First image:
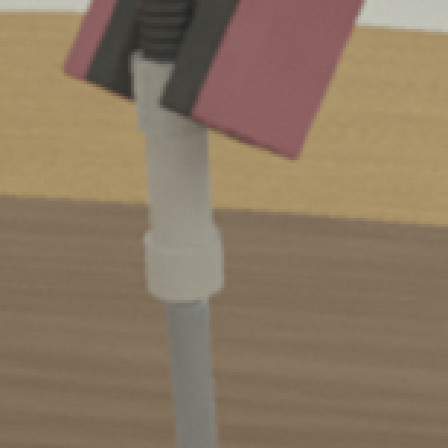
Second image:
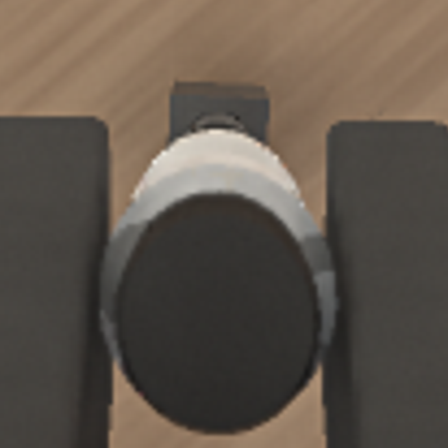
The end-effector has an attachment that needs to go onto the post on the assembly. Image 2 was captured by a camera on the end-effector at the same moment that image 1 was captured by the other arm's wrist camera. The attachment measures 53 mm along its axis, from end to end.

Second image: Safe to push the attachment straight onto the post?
Yes. It's lined up and straight, so slide it straight on.
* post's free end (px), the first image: (186, 297)
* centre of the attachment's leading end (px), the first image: (185, 285)
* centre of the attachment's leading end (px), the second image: (217, 219)
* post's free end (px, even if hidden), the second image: (217, 215)
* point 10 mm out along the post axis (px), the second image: (217, 227)
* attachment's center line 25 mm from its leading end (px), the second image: (217, 254)
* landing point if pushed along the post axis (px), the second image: (217, 217)
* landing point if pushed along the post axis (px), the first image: (186, 297)
